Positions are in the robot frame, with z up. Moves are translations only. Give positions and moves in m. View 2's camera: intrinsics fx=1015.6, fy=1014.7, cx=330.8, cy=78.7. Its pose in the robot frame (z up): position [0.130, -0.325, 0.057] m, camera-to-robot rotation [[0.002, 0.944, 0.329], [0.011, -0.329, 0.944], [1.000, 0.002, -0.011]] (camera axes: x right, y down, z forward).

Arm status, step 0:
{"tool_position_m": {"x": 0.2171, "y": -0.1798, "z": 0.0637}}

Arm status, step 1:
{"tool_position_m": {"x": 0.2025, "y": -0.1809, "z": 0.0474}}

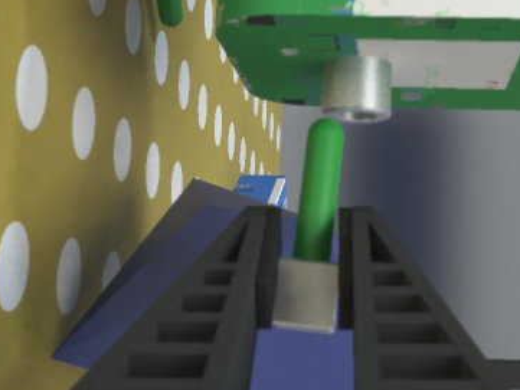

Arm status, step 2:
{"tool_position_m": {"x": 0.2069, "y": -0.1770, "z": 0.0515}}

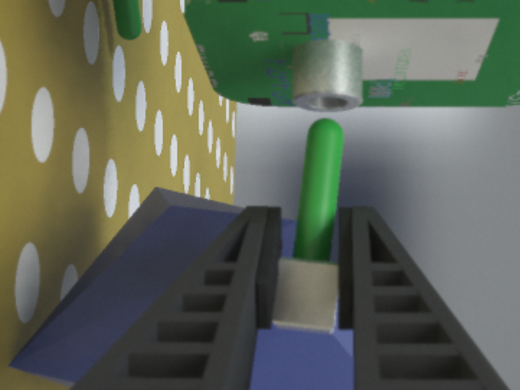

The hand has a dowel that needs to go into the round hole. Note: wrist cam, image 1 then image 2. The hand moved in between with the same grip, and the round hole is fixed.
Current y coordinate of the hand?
-0.1770
